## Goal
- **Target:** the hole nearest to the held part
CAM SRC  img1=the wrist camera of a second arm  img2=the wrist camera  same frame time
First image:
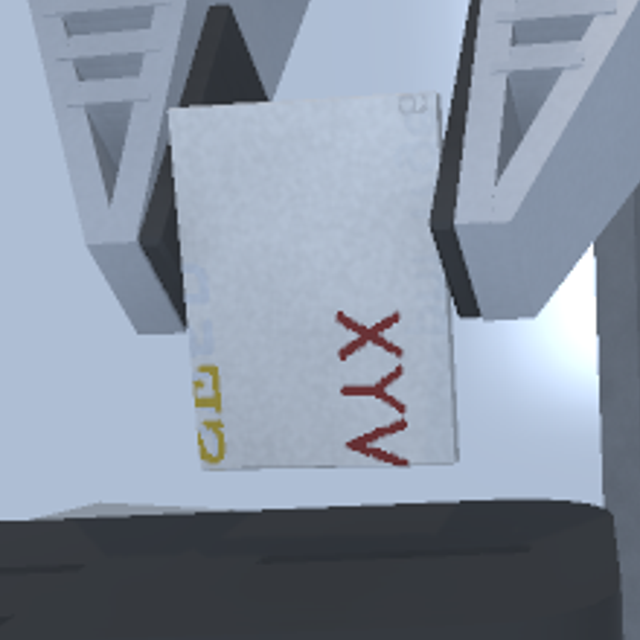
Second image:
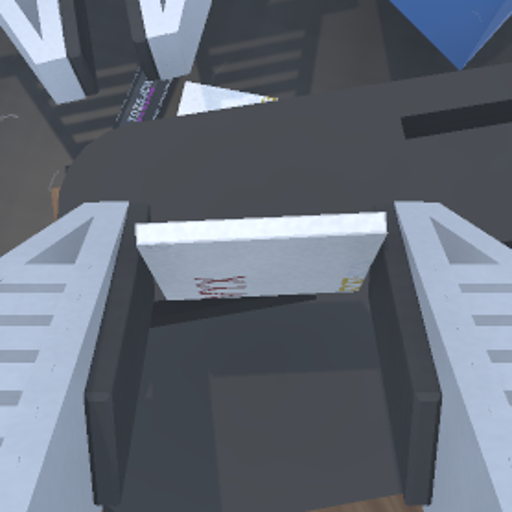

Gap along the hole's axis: 8.4 mm
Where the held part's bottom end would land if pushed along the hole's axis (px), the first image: [336, 556]

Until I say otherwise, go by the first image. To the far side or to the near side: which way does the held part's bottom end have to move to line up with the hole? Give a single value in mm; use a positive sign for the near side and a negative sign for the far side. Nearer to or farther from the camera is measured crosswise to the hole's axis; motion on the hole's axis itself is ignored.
1.2
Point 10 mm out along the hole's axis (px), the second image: [219, 289]

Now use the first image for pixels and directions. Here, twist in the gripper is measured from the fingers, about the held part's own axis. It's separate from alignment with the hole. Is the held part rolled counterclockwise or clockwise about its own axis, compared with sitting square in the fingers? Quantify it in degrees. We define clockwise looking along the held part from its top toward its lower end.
Counterclockwise, 3°
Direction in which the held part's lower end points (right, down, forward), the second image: [0.01, 0.34, 0.94]
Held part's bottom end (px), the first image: [329, 466]
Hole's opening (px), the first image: [393, 554]

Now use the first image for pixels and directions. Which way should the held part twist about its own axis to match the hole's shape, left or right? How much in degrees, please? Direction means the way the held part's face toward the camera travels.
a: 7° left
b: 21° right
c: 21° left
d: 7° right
d
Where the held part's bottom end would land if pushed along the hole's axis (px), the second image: [262, 298]
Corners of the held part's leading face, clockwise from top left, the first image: [200, 470], [208, 466], [459, 462], [455, 465]
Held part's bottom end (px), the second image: [262, 287]
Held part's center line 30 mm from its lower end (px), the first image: [304, 124]
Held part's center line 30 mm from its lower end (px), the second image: [261, 232]

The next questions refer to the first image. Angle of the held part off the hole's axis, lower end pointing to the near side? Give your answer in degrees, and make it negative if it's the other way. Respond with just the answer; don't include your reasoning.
0

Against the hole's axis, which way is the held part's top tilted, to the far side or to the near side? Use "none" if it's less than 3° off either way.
none
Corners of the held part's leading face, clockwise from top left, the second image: [167, 284], [356, 274], [357, 291], [167, 300]
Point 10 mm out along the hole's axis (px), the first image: [386, 447]

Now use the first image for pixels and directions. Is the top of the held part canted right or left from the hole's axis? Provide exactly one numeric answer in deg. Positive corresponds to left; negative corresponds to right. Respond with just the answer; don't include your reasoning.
0
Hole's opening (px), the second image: [221, 302]
